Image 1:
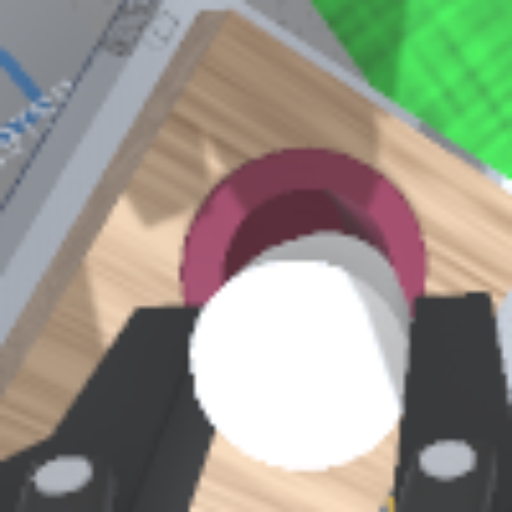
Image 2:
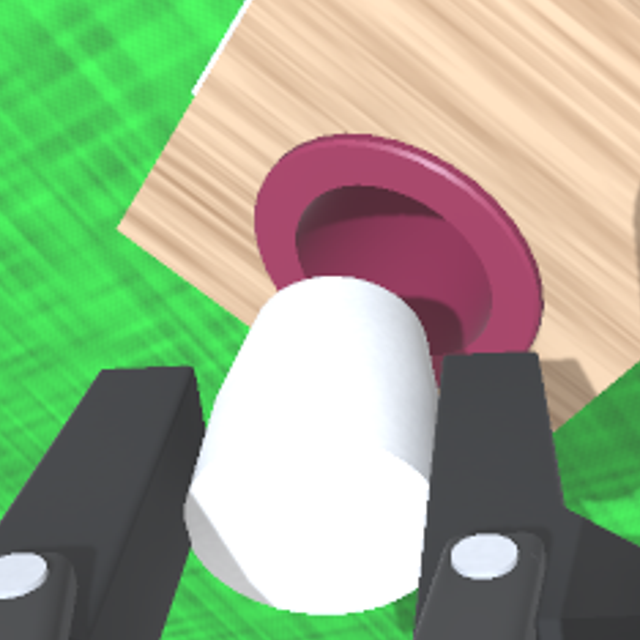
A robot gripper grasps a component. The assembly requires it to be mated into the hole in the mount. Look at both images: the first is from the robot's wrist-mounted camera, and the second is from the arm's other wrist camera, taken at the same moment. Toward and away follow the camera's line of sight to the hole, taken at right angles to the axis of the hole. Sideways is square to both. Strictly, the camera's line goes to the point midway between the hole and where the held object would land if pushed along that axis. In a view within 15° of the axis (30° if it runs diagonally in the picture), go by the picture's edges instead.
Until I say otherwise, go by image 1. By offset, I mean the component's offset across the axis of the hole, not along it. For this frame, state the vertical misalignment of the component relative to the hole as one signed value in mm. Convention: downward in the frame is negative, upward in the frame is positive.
-1.1 mm

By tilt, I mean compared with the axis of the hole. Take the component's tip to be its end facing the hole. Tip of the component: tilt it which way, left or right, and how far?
21° to the left

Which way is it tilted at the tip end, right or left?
right

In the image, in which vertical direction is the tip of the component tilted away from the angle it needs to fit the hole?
Up

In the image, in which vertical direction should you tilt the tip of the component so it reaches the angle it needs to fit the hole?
Down
